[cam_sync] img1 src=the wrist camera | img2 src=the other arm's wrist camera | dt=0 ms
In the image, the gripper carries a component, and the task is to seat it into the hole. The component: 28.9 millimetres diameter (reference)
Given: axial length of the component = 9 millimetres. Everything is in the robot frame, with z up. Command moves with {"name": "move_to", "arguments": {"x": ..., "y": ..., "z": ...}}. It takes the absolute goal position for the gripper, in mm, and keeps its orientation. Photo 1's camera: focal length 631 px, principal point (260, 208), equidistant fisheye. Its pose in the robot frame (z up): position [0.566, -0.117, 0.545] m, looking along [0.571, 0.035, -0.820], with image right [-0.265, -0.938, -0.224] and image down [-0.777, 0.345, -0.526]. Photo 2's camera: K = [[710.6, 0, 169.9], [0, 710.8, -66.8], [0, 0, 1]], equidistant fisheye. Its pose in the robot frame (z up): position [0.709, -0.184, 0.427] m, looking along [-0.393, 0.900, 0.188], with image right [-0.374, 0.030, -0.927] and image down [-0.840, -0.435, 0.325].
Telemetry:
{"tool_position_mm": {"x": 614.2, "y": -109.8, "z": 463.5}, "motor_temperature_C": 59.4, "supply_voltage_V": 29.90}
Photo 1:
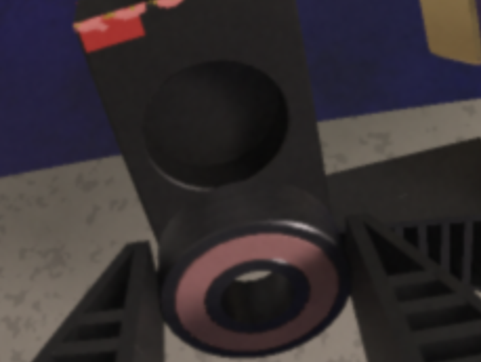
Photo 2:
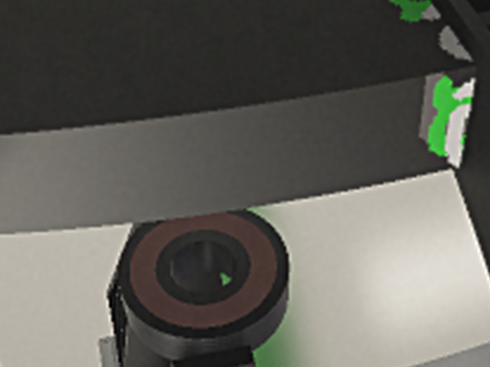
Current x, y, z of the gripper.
{"x": 614.2, "y": -109.8, "z": 463.5}
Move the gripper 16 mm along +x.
{"name": "move_to", "arguments": {"x": 630.2, "y": -109.8, "z": 463.5}}
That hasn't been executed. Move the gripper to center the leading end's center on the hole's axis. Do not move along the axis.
{"name": "move_to", "arguments": {"x": 614.7, "y": -110.4, "z": 465.4}}
